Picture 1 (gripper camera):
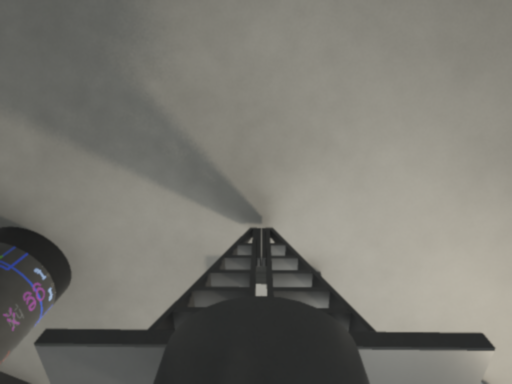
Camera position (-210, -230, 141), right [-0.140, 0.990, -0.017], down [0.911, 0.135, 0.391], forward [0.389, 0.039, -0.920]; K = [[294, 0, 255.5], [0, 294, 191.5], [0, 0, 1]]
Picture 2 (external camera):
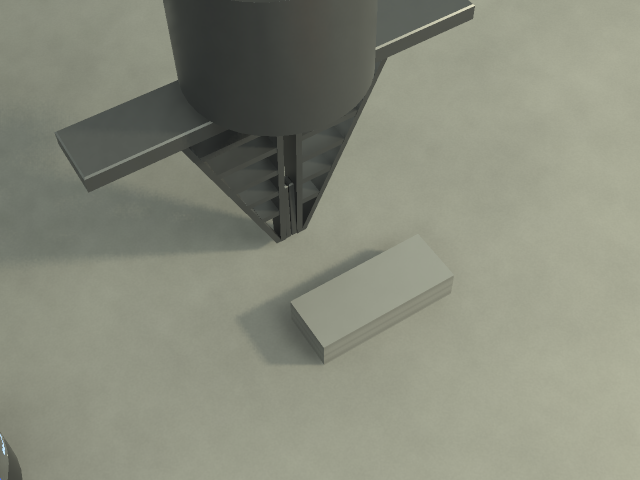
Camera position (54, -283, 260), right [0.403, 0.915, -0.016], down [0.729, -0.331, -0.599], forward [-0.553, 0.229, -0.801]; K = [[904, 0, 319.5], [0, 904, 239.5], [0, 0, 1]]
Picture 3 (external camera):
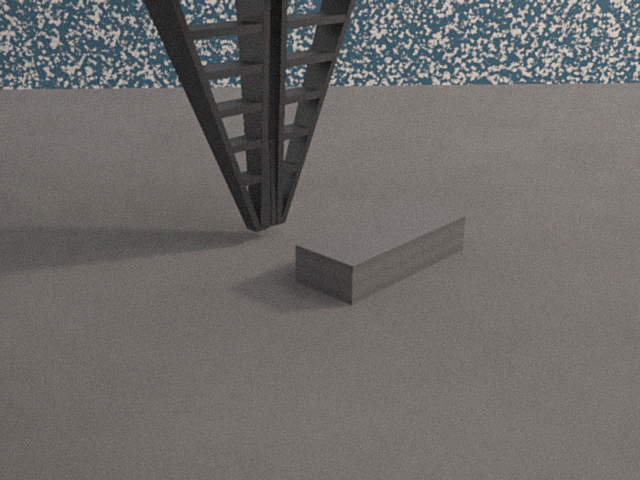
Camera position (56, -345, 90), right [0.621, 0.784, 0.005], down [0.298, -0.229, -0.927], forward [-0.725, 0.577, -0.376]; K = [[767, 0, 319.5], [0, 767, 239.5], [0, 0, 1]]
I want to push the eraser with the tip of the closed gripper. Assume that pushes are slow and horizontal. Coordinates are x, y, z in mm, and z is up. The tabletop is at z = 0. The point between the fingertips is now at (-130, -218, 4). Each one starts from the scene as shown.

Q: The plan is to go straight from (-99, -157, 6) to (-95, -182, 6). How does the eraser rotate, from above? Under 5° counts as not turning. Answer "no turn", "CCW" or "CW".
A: no turn

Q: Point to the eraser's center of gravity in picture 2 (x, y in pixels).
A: (372, 297)

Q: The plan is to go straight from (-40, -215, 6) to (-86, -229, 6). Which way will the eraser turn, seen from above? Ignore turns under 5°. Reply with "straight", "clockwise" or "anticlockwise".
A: clockwise

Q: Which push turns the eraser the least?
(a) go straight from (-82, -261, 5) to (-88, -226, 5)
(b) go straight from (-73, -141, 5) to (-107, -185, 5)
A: (a)

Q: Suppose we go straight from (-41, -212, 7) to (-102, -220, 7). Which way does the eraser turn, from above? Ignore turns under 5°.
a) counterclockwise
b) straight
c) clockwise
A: c
